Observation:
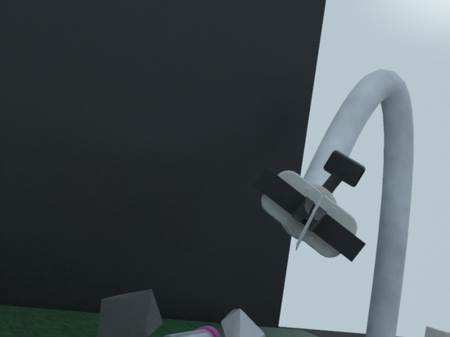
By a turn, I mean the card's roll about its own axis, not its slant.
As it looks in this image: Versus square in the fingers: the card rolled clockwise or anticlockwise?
anticlockwise
